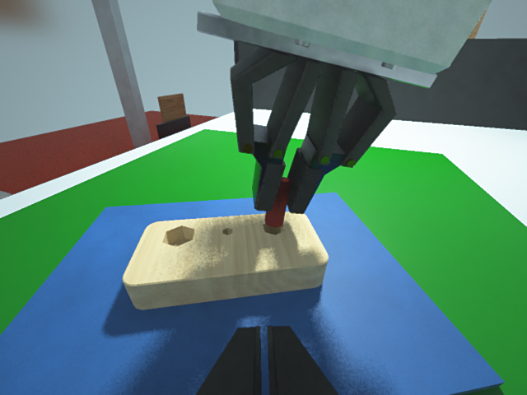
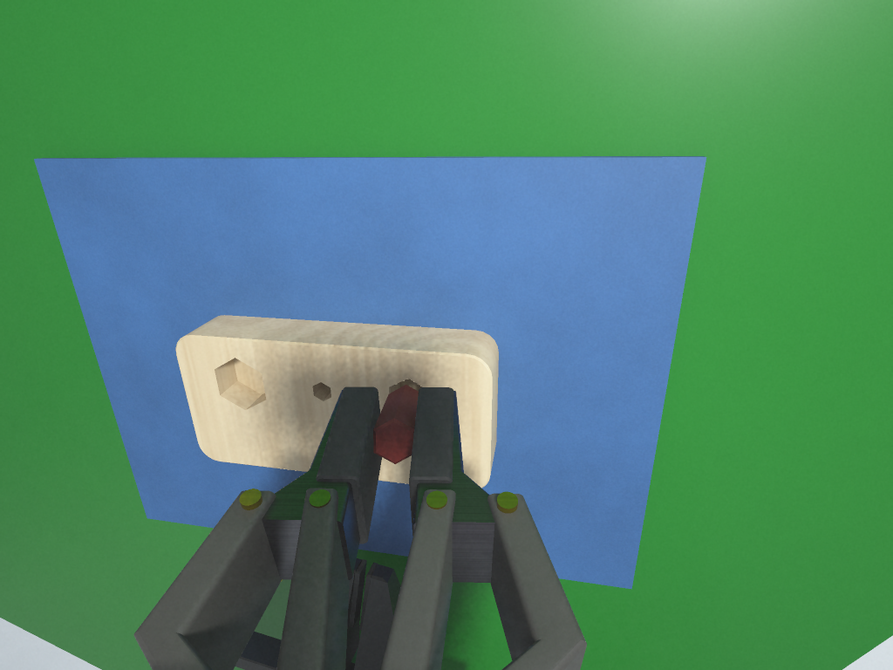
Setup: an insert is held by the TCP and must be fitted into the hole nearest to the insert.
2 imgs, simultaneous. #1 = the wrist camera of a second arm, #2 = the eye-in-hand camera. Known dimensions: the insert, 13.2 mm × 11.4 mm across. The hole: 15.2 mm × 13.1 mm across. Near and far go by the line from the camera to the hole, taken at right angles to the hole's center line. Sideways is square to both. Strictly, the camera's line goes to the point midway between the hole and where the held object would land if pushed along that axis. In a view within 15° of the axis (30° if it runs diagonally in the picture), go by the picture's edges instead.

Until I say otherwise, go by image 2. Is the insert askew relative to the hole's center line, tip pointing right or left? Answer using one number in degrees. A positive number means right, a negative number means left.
-4
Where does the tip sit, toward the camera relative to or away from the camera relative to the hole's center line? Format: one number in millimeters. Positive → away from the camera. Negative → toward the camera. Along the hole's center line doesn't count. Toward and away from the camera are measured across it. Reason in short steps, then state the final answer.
Image 2: tip at (406, 403), hole at (409, 399)
Image 1: tip at (273, 224), hole at (273, 227)
Let g be the gap along the axis, d the offset away from image 2's camera, and s the offset to the right in image 2
s ≈ -0.2 mm
In image 2 it looks 1.5 mm out along the axis: 0.56 g + 0.83 d = 1.5
In image 1 it looks 2.3 mm out along the axis: 0.78 g - 0.61 d - 0.14 s = 2.3
Solving: g = 2.8 mm, d = -0.1 mm
Final answer: -0.1
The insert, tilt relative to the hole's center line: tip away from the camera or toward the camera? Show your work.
Tip at (406, 403)
30 mm back along its center line: (395, 439)
If it were straight, that would be at (377, 458)
The difference has a component of 22.6 px toward the camera
At about 2.89 px/mm, that's 22.6 / 2.89 = 7.8 mm
Its tail end leans asin(7.8 / 30) = 15° that way, so its tip points away from the camera
Final answer: Away
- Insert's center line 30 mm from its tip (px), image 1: (281, 181)
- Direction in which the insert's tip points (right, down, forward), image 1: [-0.15, 0.94, 0.30]
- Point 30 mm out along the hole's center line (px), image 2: (381, 452)
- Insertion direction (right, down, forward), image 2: [0.19, -0.39, 0.90]
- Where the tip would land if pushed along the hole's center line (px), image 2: (408, 398)
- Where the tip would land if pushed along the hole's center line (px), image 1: (273, 227)
